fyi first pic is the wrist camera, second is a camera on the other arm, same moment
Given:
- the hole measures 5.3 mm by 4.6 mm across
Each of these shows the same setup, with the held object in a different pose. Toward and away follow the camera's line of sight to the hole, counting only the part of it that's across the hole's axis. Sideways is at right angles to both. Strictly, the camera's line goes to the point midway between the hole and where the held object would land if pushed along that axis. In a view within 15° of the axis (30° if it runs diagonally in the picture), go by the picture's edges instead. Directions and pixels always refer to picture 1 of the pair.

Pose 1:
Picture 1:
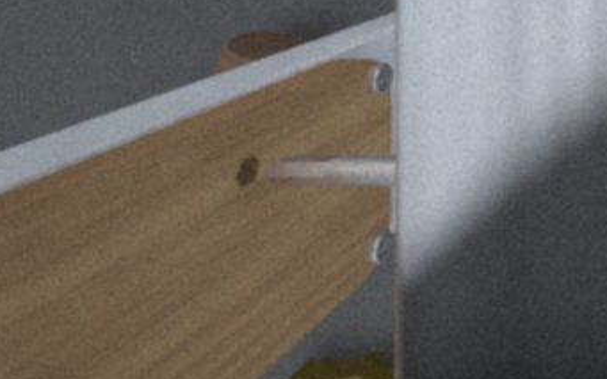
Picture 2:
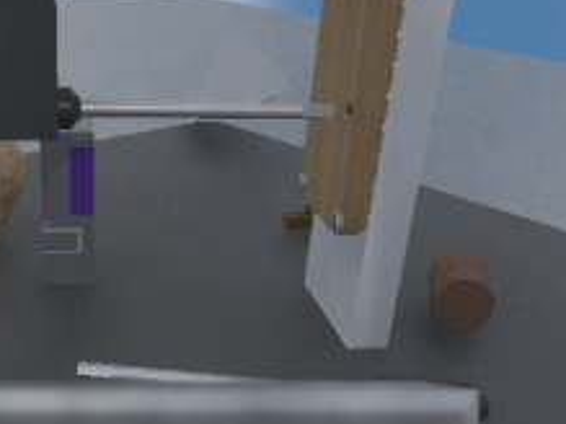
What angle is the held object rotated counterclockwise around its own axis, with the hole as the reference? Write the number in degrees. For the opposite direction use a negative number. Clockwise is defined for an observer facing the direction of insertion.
0
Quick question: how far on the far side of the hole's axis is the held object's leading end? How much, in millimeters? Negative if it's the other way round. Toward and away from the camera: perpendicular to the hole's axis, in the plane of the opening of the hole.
0
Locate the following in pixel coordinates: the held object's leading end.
[277, 170]
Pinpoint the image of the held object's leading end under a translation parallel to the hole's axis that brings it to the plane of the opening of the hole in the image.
[250, 170]

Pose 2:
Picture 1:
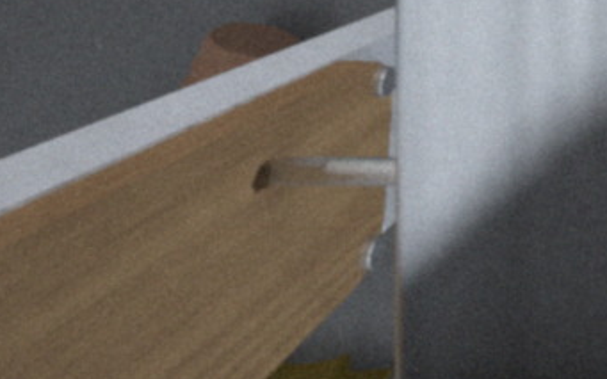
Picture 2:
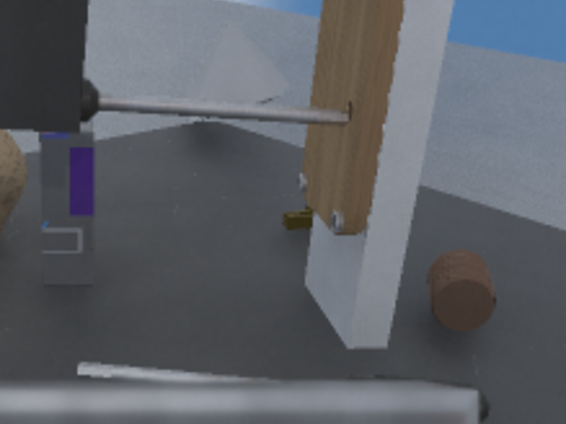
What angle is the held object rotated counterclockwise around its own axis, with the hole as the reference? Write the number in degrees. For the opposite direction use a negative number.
17
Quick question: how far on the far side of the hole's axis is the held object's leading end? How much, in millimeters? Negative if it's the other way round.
2
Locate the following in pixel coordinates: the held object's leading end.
[277, 171]
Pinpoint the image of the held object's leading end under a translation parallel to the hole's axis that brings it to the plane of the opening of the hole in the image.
[274, 170]

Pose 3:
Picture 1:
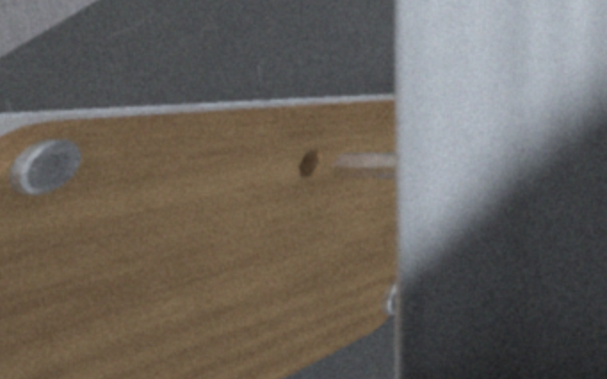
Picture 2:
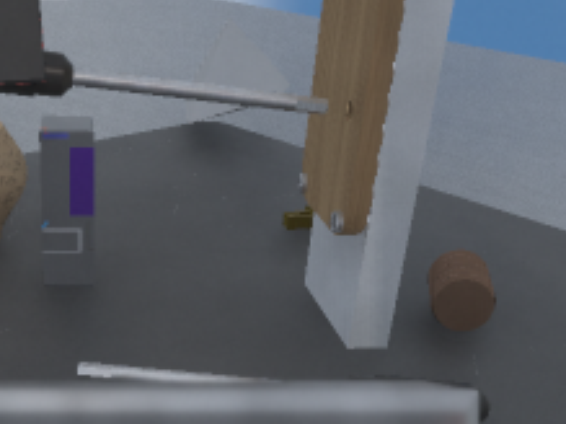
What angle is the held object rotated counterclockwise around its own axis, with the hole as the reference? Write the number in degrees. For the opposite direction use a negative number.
0
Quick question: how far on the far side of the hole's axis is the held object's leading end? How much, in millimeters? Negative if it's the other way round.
-1
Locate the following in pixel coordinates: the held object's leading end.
[341, 164]
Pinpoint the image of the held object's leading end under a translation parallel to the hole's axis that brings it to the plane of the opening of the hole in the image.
[306, 164]

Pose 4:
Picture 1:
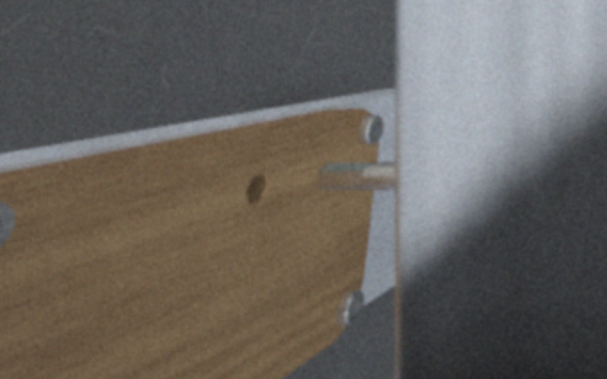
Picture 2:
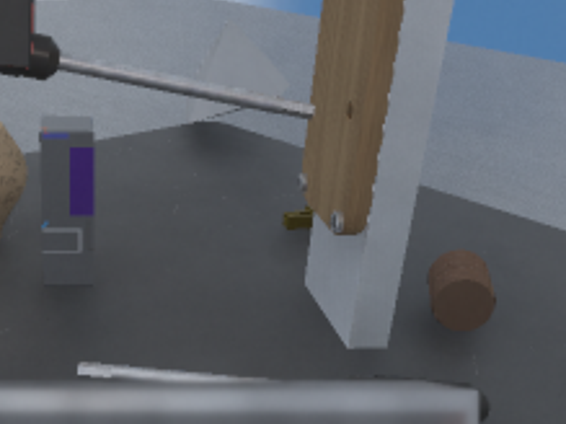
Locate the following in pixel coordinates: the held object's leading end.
[324, 176]
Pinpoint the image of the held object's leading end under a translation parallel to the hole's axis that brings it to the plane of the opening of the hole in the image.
[259, 179]

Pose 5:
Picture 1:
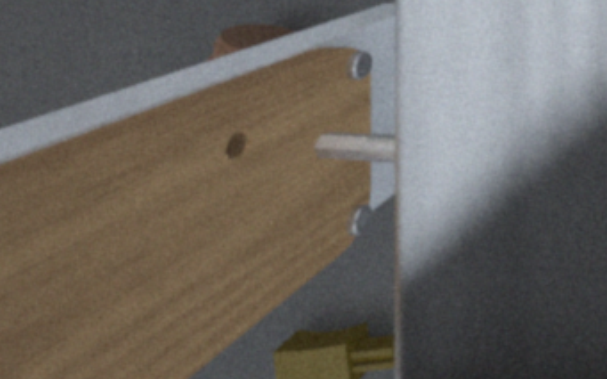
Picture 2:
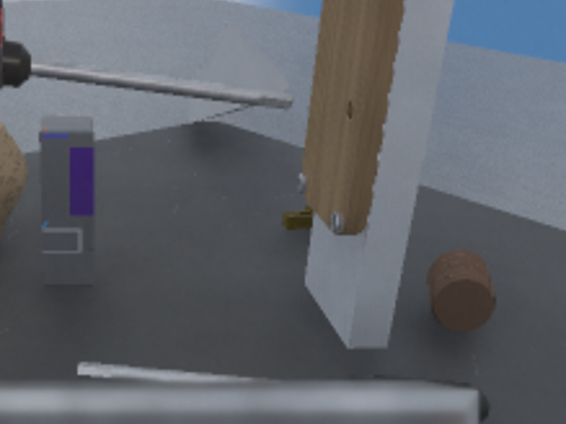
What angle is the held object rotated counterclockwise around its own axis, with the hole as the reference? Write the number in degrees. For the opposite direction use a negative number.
-10
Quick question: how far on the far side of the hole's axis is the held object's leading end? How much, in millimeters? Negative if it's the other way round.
-3
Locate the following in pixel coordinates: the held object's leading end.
[323, 144]
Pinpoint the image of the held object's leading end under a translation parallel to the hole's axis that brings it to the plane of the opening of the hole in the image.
[226, 144]

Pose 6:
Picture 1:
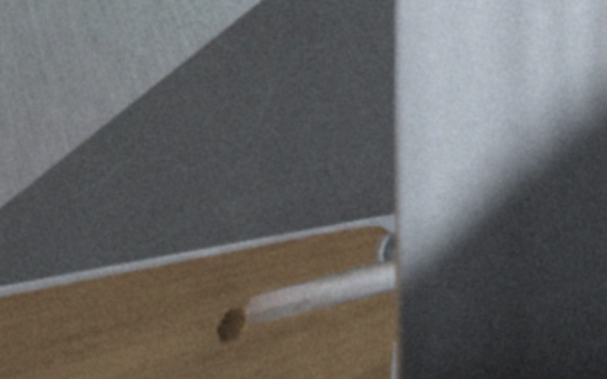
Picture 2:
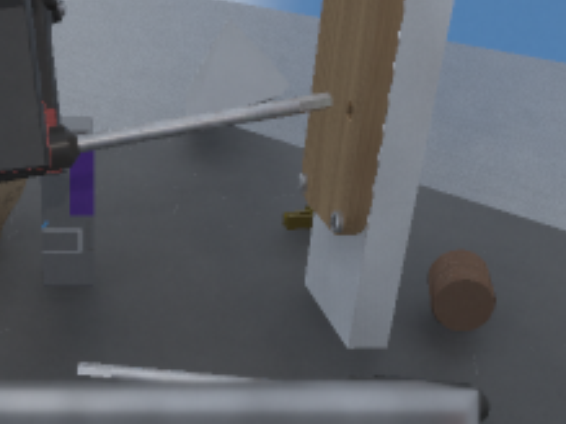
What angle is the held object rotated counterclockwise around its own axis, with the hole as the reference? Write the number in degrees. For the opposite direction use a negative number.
6
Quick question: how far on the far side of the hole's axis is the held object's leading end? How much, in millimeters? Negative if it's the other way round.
-4
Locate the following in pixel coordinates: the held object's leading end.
[255, 309]
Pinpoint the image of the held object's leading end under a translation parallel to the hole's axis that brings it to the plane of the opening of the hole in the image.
[215, 314]
